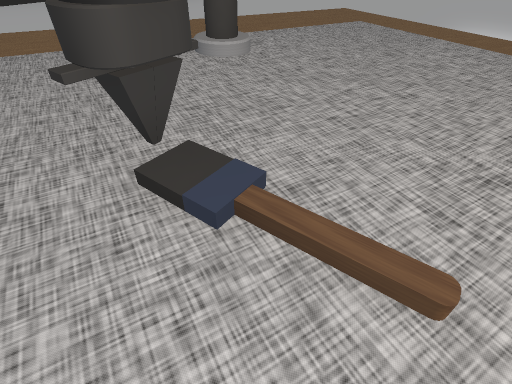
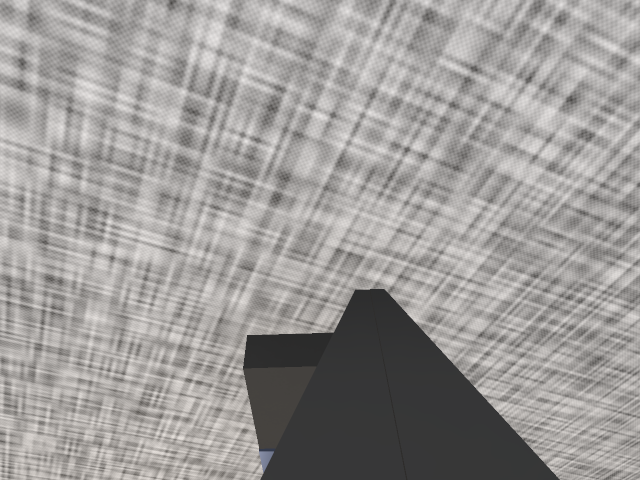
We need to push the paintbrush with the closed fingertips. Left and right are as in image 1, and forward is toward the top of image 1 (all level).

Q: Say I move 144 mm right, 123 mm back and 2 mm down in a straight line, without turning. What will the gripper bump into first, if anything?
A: The paintbrush
